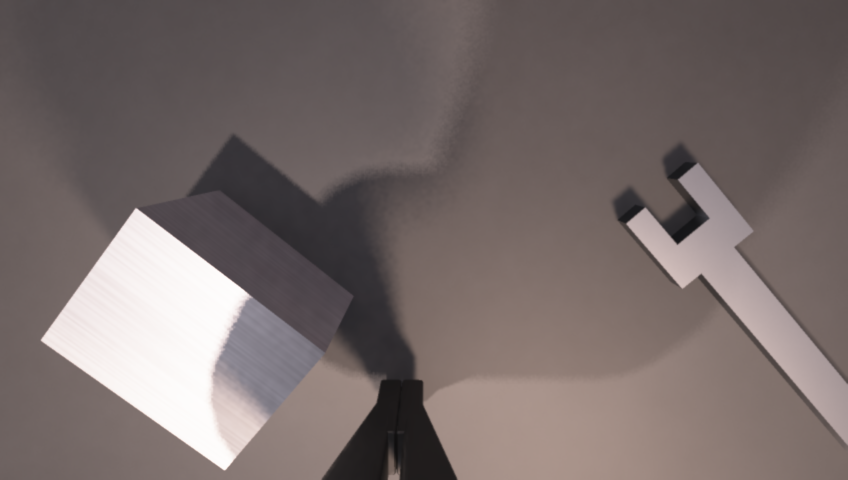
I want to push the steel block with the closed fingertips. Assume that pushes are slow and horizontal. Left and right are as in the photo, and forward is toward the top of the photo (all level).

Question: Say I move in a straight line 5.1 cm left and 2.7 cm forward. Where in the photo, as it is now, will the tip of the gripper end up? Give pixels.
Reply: (264, 329)

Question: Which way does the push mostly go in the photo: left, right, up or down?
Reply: left

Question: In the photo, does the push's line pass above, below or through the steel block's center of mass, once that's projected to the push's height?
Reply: Below it

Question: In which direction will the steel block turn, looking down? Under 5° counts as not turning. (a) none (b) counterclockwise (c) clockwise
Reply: c
